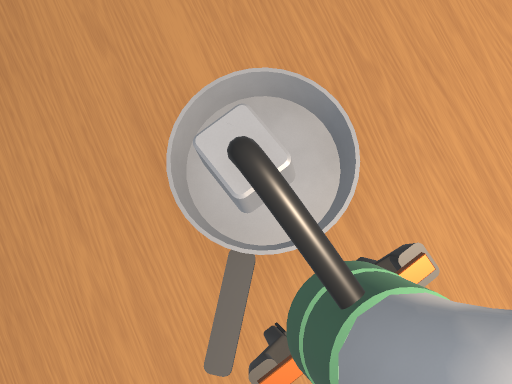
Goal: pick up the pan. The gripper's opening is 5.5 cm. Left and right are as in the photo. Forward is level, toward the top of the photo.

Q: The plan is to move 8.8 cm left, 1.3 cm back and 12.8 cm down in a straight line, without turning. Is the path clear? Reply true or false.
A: true
